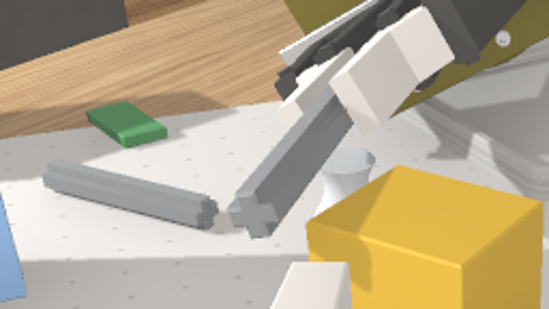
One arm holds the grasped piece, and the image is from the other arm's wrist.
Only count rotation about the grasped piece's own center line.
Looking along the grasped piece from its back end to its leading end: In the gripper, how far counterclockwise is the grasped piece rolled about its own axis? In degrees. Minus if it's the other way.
18

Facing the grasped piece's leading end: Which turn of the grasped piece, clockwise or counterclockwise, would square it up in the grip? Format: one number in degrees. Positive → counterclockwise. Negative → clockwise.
18

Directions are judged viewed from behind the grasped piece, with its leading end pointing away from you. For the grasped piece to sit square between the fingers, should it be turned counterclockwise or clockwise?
clockwise

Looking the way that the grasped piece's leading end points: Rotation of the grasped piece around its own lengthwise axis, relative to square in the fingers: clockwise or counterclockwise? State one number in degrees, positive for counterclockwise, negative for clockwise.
18
